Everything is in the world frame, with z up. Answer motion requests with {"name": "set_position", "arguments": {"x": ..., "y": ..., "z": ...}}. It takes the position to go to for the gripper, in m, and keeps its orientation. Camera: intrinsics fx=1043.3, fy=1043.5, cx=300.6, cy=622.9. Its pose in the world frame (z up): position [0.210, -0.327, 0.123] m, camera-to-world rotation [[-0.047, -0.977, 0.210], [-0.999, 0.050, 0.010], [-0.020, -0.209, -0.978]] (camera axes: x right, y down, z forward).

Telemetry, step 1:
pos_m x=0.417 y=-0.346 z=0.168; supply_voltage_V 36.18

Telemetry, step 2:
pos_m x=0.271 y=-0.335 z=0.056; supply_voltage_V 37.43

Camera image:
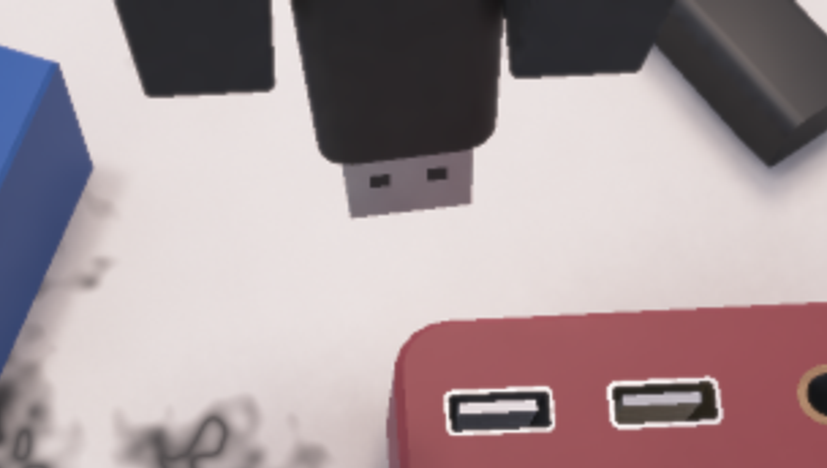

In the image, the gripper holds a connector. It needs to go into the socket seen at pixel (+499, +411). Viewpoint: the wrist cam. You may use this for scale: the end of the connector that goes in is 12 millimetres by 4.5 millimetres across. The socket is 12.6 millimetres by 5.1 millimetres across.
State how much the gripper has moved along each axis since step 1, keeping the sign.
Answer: x=-0.146 y=0.011 z=-0.112
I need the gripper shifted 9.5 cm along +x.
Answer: {"name": "set_position", "arguments": {"x": 0.366, "y": -0.335, "z": 0.056}}
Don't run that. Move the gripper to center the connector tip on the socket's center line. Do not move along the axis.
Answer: {"name": "set_position", "arguments": {"x": 0.260, "y": -0.348, "z": 0.056}}
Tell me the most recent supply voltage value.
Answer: 37.43 V
